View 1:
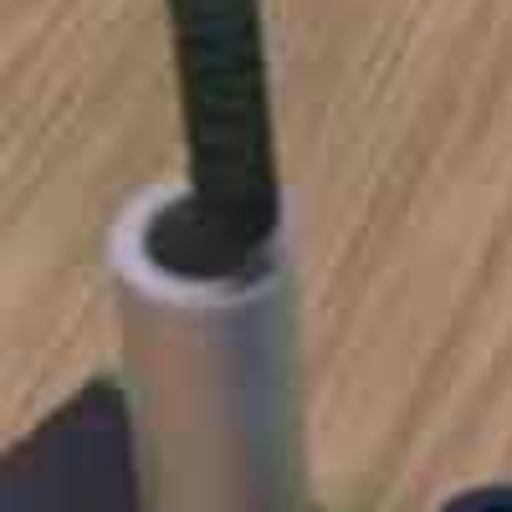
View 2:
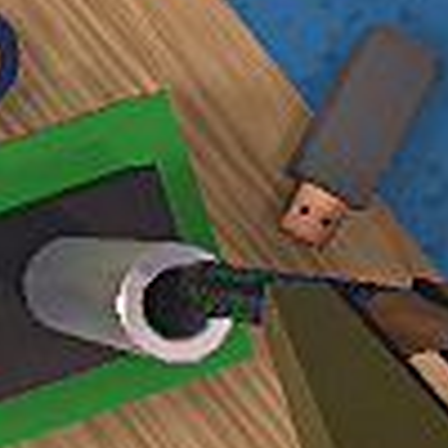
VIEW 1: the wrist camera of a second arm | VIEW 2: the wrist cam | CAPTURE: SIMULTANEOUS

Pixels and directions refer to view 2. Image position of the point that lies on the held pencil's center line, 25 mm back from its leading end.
(254, 296)
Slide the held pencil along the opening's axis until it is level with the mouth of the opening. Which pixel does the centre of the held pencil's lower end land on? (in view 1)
(240, 245)
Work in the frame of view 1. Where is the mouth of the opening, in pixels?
(202, 236)
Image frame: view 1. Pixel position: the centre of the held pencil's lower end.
(238, 227)
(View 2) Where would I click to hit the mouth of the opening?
(178, 303)
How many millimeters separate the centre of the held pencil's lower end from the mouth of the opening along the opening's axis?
2 mm
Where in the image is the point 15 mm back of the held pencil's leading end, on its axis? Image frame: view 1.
(224, 107)
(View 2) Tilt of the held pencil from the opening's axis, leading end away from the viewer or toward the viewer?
away
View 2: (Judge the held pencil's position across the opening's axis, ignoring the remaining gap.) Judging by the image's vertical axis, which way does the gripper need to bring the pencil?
Down
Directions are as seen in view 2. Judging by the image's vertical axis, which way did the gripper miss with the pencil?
Up
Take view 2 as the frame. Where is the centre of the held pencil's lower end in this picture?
(203, 287)
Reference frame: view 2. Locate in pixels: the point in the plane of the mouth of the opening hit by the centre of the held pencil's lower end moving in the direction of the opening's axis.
(198, 286)
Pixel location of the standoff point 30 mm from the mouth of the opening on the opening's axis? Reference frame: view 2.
(252, 316)
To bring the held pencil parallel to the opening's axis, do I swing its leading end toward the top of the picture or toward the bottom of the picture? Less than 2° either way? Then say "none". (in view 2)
none
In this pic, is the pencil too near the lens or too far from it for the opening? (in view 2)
Too far
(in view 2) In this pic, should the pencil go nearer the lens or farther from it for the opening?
Nearer
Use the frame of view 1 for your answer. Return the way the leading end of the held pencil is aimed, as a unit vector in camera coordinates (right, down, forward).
[0.05, 0.75, 0.66]
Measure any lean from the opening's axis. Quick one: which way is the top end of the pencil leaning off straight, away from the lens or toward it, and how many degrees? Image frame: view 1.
Away from the lens, 4°
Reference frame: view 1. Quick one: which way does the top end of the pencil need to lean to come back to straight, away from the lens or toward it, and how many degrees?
Toward the lens, 4°
